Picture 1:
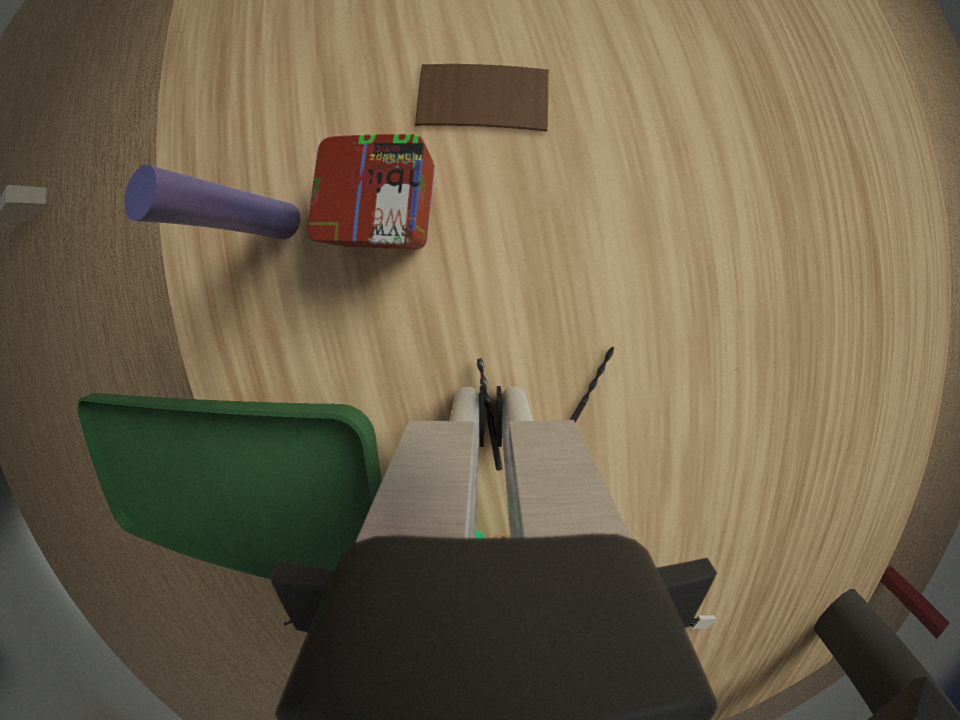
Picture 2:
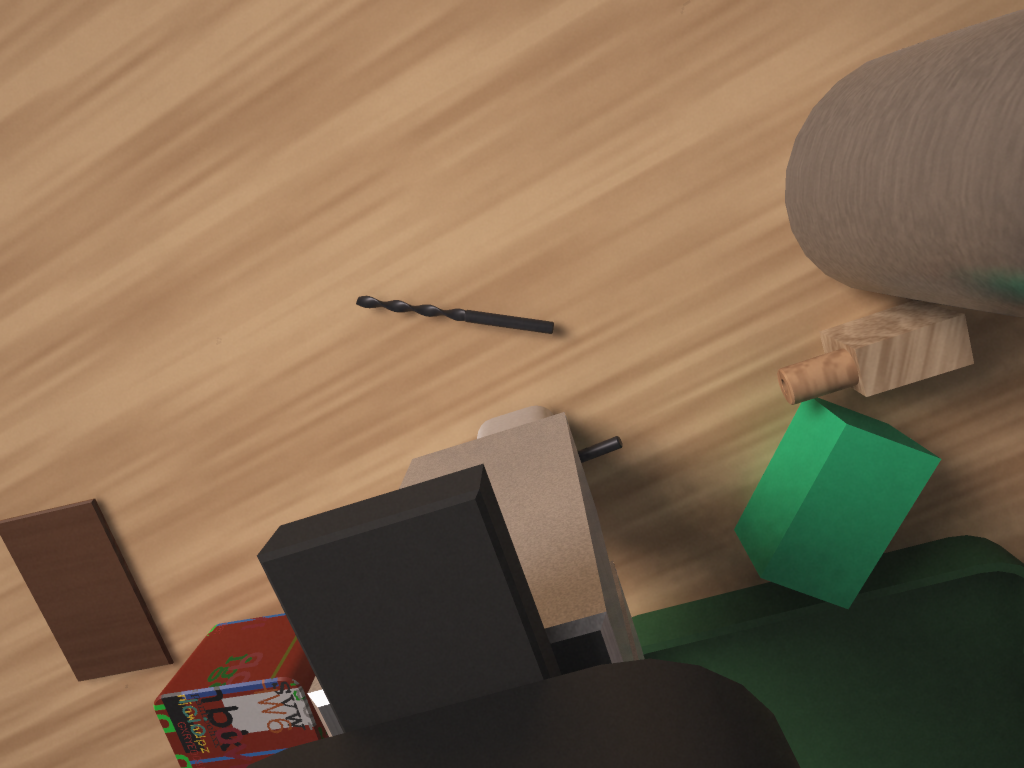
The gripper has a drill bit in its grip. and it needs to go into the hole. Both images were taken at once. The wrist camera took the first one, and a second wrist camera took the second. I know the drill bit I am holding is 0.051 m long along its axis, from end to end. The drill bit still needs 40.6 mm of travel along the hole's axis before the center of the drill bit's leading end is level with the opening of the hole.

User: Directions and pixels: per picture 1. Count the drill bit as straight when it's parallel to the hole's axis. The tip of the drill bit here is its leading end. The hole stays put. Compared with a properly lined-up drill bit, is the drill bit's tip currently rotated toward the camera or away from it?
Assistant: The tip is rotated 10.7° toward the camera.
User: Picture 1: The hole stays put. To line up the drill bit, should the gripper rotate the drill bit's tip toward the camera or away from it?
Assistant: Rotate the tip 10.7° away from the camera.
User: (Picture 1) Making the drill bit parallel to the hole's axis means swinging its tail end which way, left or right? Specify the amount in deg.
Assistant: 8.1° right
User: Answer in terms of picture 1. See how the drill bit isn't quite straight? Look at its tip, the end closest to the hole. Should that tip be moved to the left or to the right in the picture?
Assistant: Left
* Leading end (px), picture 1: [499, 469]
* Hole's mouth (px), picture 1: [501, 538]
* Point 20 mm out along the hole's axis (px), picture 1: [501, 506]
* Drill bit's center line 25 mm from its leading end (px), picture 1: [489, 416]
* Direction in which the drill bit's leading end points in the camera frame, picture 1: [0.18, 0.98, 0.03]
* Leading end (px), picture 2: [620, 441]
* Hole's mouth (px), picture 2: [784, 387]
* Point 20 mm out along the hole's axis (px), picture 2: [701, 413]
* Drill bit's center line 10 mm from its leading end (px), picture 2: [584, 455]
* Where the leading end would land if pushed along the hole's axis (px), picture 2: [785, 388]
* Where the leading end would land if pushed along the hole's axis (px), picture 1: [501, 538]
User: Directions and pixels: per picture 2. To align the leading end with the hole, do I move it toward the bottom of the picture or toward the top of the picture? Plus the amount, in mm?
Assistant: 0 mm
